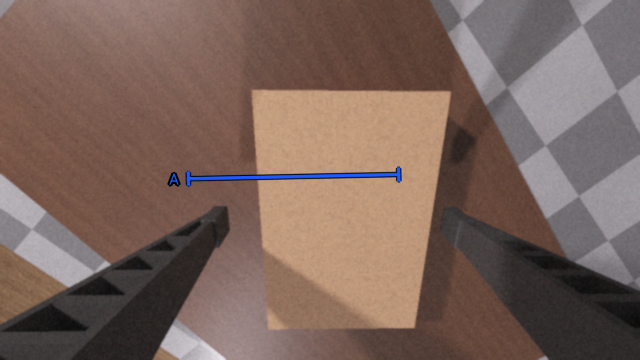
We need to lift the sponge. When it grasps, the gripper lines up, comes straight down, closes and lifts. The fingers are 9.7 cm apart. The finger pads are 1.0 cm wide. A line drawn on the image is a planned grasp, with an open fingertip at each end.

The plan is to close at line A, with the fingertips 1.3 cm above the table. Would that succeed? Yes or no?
No

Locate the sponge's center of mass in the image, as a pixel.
(342, 212)
